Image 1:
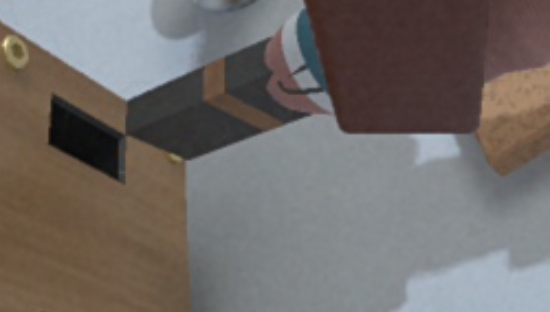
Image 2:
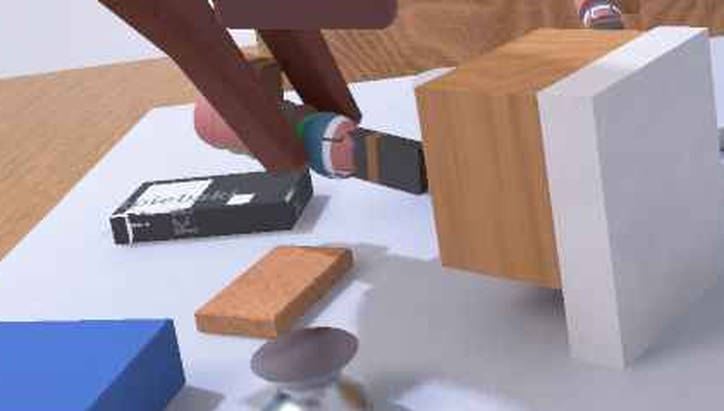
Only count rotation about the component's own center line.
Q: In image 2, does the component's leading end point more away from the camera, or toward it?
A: Toward
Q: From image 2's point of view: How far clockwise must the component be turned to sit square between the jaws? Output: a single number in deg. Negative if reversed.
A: -14
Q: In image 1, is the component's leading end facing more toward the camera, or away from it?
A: Away
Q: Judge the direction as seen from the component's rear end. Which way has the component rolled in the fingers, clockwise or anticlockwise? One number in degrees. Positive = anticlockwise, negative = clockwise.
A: 14
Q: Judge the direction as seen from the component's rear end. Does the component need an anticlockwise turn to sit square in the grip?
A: No
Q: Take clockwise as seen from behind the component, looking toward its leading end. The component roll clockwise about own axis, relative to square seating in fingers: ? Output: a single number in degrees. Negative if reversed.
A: -14
